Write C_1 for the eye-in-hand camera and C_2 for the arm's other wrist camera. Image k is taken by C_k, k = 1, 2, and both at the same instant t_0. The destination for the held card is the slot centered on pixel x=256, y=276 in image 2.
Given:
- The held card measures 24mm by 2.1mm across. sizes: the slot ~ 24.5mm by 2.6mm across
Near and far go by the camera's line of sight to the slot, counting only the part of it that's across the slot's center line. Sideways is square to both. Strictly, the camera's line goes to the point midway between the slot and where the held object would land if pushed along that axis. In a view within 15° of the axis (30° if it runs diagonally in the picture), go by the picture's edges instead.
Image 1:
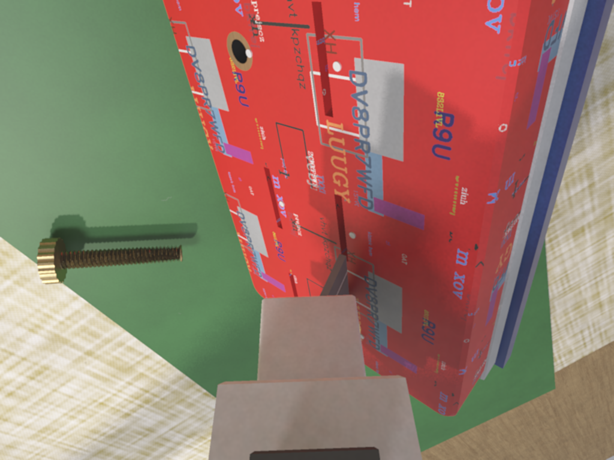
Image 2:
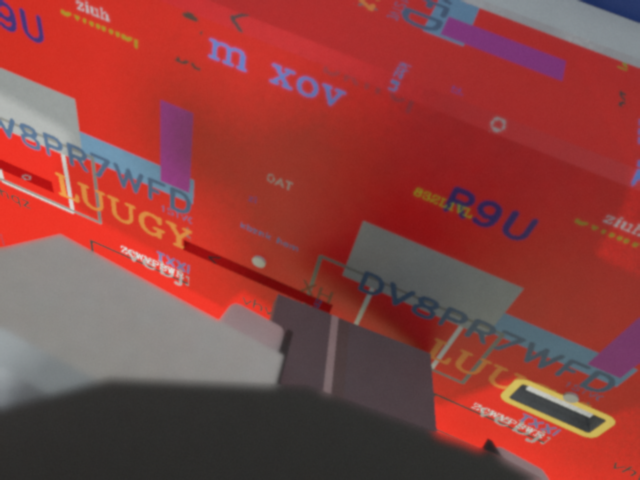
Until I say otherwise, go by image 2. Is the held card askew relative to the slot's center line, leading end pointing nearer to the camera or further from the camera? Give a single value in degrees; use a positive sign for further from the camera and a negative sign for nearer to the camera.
16
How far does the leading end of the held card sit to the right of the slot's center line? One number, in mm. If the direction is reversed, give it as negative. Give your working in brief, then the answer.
Leading end at (352, 328), slot at (256, 276)
Gap along the axis ≈ 2.3 mm
Pushed straight in, it lands at (358, 315)
Its miss has a component of 108.4 px to the right
Scale that way ≈ 6.76 px/mm
Offset = 108.4 / 6.76 = 16.0 mm
Final answer: 16.0
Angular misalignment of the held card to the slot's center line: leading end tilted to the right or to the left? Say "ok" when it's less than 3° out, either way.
left
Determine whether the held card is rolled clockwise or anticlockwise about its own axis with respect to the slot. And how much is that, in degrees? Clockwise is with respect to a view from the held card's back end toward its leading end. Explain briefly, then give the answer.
Across its leading end, its midline runs from (275, 297) to (427, 357)
Matched to the slot, that would run from (271, 307) to (432, 349)
So it's rolled about 9° clockwise
Final answer: clockwise, 9°
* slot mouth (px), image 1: (341, 229)
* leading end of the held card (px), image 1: (344, 275)
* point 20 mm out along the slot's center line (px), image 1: (294, 270)
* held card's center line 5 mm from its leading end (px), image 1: (338, 288)
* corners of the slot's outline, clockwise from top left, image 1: (334, 193), (341, 196), (348, 262), (341, 258)
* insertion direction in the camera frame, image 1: [0.67, -0.54, 0.51]
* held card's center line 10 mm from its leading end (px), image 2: (349, 380)
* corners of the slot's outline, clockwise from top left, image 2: (183, 239), (333, 305), (329, 314), (183, 250)
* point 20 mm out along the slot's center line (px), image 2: (191, 388)
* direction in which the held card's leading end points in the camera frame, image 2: [0.10, -0.56, 0.83]
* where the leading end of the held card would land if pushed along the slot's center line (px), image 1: (349, 271)
